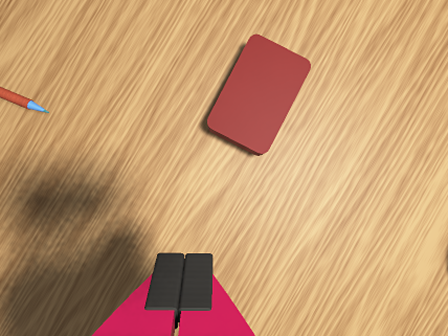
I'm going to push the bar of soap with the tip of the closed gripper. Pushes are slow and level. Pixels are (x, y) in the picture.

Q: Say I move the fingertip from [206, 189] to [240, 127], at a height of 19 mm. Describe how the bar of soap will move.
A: It slides along with almost no turn.
